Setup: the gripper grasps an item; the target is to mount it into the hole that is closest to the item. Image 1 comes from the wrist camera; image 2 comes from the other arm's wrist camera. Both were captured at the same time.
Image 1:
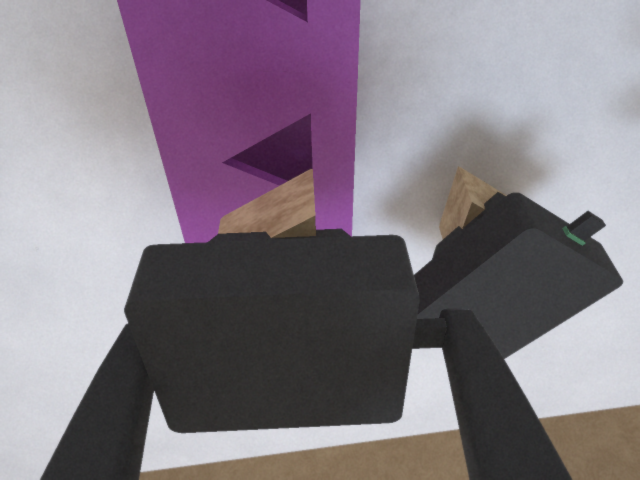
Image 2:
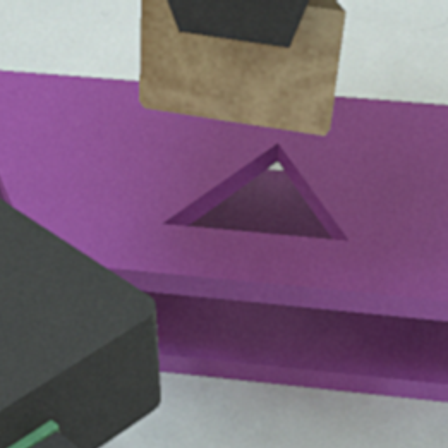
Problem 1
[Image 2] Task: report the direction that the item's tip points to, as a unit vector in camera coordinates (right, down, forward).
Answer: [-0.07, 0.70, 0.71]

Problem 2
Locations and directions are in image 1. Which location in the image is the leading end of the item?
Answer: (283, 213)

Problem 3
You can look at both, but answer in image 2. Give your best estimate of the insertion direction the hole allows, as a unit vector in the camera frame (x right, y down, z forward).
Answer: [0.01, 0.71, 0.70]

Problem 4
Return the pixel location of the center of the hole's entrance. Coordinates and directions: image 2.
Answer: (262, 200)

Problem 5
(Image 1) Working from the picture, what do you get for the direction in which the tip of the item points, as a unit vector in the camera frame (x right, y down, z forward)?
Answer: [-0.04, -0.64, 0.76]

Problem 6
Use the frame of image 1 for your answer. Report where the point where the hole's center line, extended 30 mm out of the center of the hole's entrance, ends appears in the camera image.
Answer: (280, 239)

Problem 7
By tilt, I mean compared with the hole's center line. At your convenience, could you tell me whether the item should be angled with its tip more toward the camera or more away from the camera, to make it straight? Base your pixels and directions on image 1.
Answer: Toward

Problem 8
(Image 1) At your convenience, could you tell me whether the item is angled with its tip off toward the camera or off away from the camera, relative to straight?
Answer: Away

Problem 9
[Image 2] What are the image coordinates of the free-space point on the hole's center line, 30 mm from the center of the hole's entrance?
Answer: (264, 14)

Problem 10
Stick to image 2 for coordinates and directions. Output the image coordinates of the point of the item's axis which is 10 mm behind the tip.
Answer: (247, 29)

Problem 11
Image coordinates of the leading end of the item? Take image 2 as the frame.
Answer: (242, 94)

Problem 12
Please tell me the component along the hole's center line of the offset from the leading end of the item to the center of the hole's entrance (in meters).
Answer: 0.0178 m

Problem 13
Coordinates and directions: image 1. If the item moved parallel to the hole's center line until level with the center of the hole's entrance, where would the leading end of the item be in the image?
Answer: (283, 169)

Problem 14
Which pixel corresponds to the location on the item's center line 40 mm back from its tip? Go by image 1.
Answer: (280, 342)

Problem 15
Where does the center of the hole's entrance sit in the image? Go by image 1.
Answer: (282, 160)

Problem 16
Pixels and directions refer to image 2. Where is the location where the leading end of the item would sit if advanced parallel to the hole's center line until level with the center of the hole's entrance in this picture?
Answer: (243, 199)

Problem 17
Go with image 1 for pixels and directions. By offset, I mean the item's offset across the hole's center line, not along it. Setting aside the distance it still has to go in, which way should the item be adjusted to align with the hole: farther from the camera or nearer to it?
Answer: Nearer

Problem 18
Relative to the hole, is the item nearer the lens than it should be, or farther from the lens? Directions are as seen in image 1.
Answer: Farther
